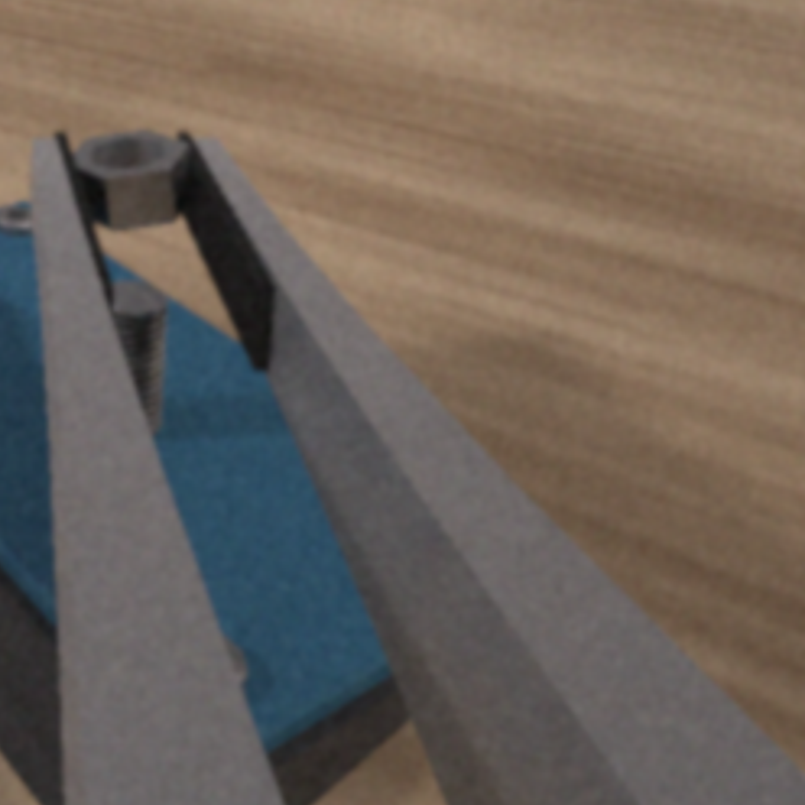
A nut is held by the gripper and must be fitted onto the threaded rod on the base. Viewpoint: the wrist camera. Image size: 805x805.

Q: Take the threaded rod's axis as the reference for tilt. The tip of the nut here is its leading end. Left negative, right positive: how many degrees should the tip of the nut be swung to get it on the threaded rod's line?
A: -9°
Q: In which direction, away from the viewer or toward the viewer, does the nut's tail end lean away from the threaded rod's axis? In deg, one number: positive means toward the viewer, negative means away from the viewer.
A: -1
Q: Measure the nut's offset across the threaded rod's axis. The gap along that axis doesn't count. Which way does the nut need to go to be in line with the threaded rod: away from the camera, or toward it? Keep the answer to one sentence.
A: It needs to go toward the camera.
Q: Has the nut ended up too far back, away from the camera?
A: Yes
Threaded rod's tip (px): (134, 296)
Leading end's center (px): (133, 205)
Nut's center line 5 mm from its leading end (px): (127, 153)
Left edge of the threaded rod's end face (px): (101, 292)
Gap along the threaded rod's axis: 7.7 mm
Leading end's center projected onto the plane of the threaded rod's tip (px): (129, 281)
